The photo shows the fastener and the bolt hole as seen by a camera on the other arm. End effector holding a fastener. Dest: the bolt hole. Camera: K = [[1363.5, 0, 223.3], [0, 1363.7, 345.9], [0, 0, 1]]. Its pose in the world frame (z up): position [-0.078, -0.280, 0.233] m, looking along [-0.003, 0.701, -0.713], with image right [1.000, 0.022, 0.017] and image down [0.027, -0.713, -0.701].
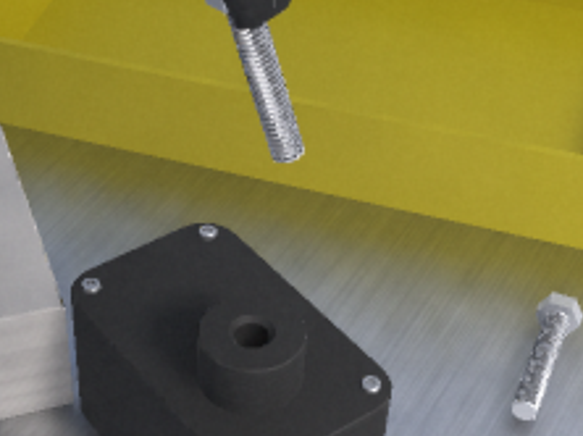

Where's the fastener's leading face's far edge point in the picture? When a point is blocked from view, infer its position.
(288, 142)

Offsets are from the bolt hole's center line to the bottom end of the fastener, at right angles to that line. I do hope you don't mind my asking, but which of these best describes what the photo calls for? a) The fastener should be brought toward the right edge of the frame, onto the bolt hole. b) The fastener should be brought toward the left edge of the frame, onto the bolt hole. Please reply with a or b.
b

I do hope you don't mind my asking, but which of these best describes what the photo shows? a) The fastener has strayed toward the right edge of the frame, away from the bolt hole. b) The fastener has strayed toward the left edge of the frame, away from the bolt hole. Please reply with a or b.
a

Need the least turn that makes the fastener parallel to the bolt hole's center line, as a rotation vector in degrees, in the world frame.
[0, 17, 0]

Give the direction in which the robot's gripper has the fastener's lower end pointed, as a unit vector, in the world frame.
[0.29, 0.01, -0.96]

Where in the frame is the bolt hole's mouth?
(251, 331)

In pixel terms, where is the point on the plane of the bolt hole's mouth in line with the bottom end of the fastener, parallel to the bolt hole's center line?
(277, 321)

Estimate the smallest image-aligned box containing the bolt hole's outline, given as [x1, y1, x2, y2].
[234, 318, 269, 344]

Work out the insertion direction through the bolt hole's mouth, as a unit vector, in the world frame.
[0.00, 0.00, -1.00]

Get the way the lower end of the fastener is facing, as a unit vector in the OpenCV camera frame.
[0.27, 0.68, 0.69]

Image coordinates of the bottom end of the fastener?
(288, 153)

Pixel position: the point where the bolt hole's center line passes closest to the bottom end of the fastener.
(259, 162)

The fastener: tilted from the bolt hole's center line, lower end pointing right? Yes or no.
Yes

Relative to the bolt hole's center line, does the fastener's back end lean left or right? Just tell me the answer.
Left

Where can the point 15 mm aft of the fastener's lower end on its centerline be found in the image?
(266, 82)

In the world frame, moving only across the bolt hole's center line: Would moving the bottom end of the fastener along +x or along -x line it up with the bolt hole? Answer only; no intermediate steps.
-x

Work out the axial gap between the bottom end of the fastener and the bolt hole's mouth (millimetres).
40.7 mm

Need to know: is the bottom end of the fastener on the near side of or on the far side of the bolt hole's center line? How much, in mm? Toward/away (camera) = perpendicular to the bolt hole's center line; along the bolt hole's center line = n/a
Far side, 3.1 mm
